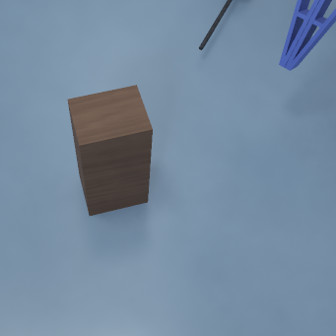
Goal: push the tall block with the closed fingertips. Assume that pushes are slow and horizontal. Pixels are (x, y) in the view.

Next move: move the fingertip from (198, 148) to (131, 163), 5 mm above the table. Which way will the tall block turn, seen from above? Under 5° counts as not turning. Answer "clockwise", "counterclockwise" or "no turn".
counterclockwise
